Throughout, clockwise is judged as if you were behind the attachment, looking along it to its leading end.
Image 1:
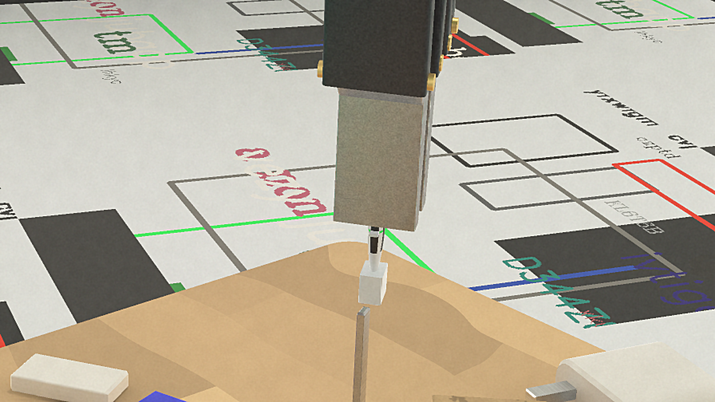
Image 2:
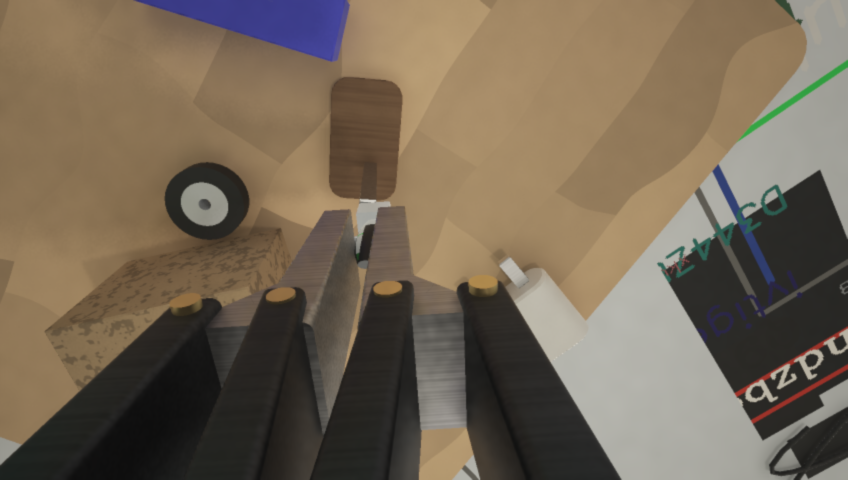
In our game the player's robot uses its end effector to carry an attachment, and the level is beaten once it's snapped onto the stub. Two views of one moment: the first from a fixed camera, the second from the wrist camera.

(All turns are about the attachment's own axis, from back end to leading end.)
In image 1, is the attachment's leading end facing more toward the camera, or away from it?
Away
